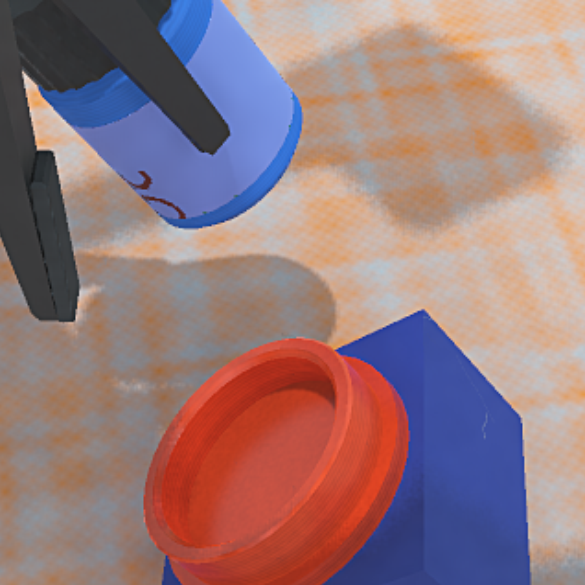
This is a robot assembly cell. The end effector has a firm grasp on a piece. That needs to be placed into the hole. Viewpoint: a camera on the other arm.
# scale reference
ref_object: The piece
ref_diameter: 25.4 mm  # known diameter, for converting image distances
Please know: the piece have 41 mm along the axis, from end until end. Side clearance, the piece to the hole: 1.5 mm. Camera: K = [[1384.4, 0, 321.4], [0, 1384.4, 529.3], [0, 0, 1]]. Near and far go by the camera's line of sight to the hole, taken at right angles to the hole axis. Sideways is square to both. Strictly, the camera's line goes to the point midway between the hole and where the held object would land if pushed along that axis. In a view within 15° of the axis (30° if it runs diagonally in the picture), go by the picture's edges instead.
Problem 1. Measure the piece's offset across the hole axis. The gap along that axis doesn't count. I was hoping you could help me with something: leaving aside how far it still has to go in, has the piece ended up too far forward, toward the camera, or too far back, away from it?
back
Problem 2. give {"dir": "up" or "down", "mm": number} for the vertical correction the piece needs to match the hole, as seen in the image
{"dir": "down", "mm": 26}
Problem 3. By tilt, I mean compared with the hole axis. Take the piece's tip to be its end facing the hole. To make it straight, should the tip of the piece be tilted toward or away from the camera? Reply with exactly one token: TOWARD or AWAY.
TOWARD
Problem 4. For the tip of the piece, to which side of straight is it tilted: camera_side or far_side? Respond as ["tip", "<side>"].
["tip", "far_side"]
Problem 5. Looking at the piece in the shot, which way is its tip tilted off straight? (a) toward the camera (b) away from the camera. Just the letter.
b
